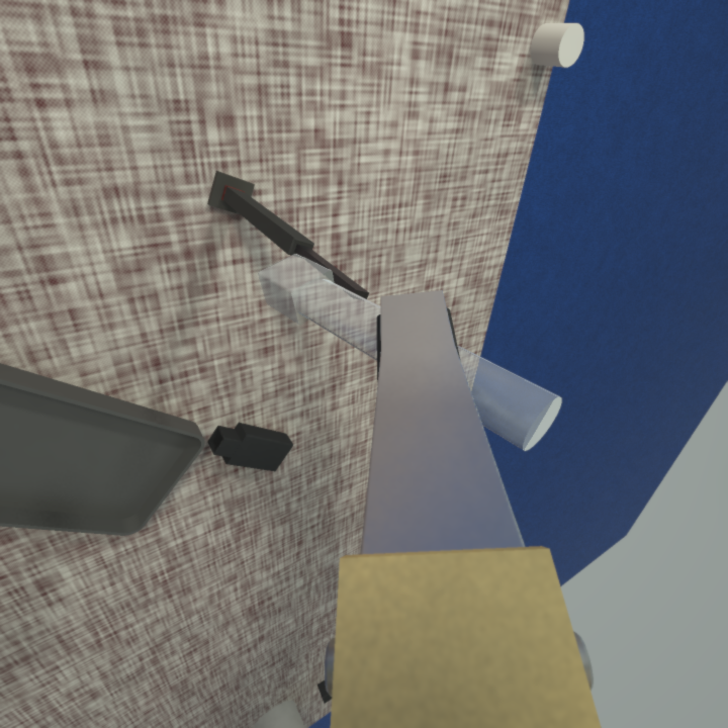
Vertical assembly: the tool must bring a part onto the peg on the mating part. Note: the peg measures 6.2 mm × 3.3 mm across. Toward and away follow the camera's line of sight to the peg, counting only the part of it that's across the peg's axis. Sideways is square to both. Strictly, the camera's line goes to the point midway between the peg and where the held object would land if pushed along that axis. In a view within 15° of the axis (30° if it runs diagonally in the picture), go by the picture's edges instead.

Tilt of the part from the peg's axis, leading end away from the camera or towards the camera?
towards

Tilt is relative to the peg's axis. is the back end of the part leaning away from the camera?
yes

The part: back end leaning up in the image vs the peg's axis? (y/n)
yes

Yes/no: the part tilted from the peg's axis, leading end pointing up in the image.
no

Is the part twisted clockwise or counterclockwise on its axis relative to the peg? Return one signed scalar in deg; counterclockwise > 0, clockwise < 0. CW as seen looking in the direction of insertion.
34

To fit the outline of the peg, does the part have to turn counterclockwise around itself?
no

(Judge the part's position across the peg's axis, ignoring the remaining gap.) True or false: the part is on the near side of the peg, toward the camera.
True

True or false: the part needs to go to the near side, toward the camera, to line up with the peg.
False

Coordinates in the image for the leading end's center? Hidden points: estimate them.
[281, 278]

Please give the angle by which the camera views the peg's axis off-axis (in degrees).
42

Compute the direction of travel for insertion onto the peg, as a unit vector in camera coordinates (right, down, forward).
[-0.54, -0.51, 0.67]

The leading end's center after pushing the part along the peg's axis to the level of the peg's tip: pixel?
[279, 277]
